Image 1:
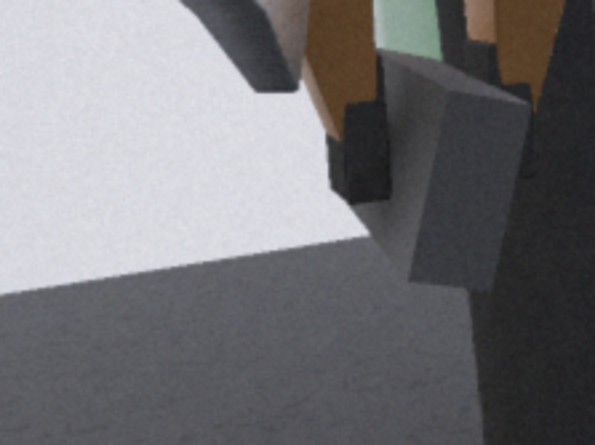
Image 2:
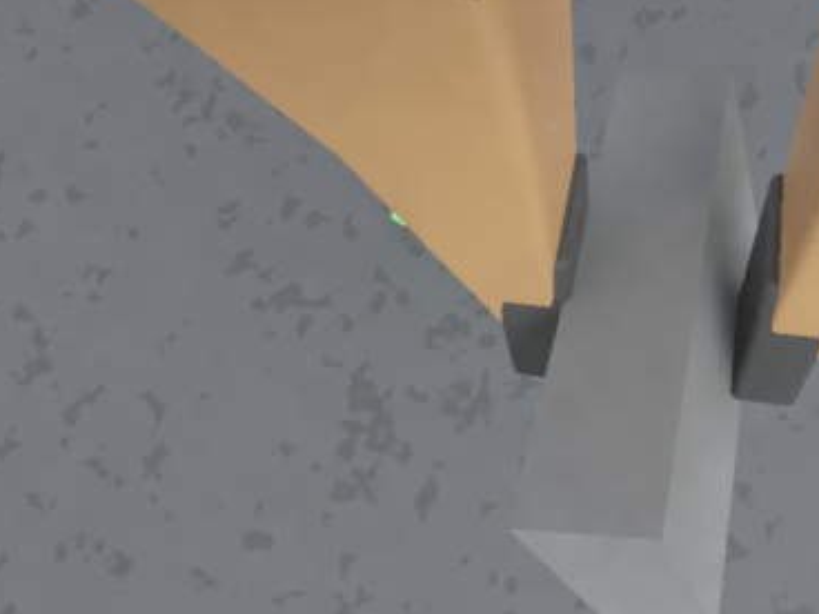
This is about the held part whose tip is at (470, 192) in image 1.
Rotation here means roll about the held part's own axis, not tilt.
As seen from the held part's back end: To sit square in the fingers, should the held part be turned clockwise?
yes
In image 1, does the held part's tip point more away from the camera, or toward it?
toward
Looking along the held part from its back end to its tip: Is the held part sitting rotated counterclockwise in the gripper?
yes
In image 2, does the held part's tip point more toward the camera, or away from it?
away
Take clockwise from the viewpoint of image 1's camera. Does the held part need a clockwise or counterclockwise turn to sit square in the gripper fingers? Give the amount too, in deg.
16 degrees counterclockwise
